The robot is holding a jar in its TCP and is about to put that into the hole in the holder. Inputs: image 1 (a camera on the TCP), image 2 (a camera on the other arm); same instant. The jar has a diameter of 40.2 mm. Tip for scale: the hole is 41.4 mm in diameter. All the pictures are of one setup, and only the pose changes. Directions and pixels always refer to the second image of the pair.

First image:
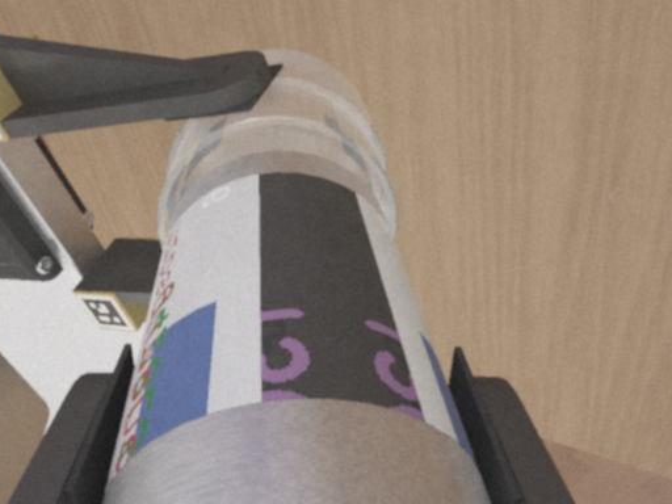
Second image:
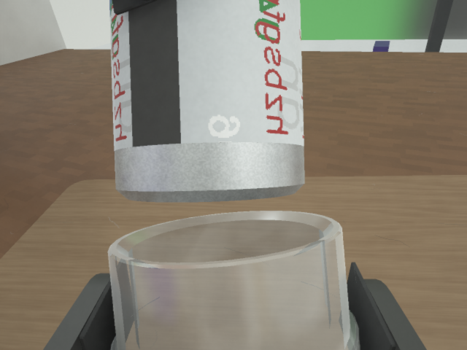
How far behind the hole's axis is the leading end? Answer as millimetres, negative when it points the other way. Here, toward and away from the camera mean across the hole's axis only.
1.0
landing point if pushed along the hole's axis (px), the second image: (215, 229)

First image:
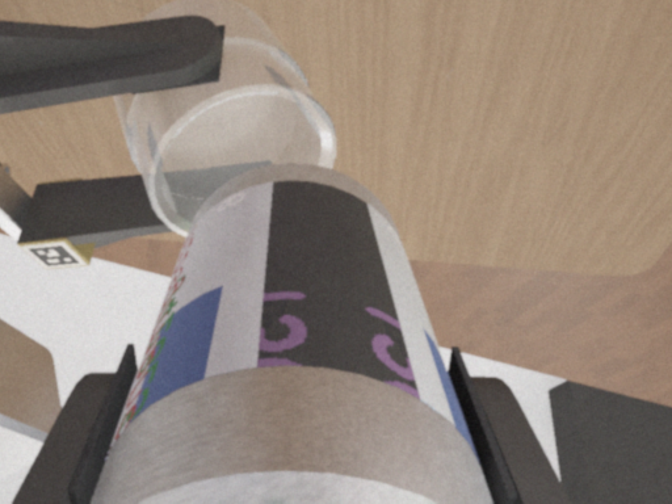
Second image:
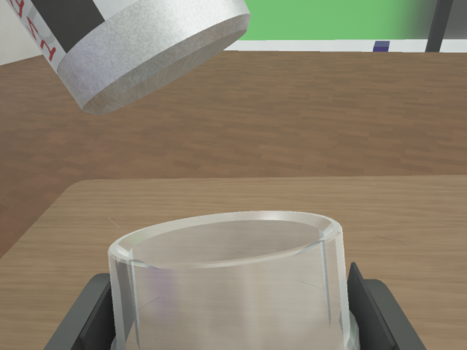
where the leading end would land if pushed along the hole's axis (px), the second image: (188, 232)

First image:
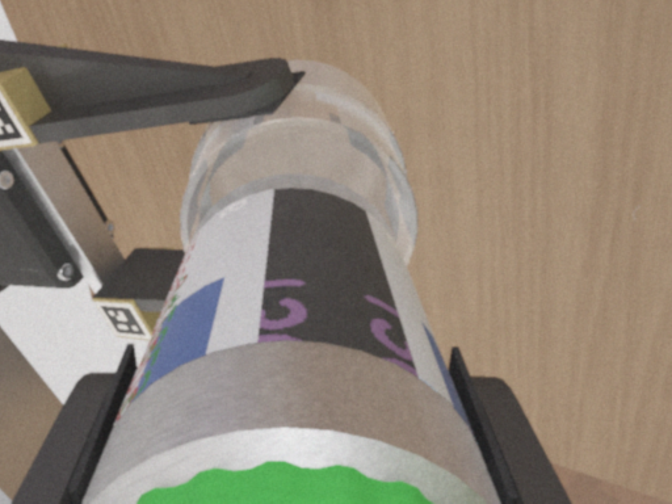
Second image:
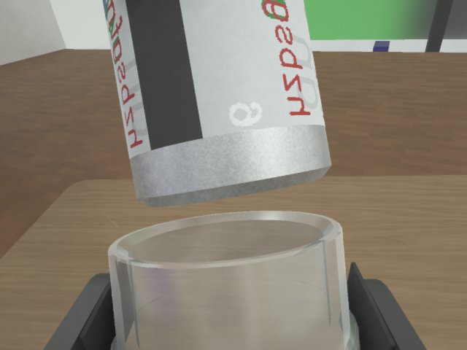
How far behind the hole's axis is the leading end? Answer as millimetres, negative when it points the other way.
-2.1
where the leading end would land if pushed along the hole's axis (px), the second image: (239, 229)

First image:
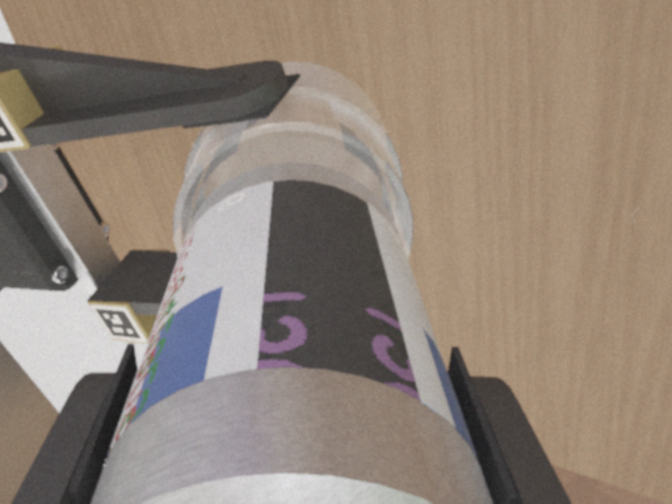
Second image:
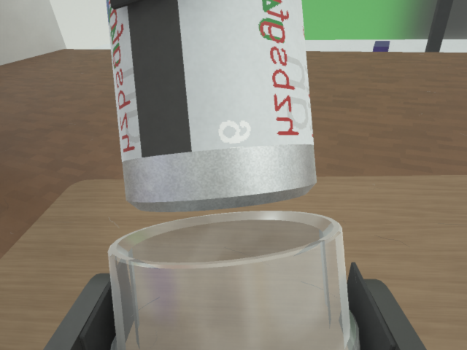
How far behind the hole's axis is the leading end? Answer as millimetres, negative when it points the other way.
0.0
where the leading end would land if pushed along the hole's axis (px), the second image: (226, 229)
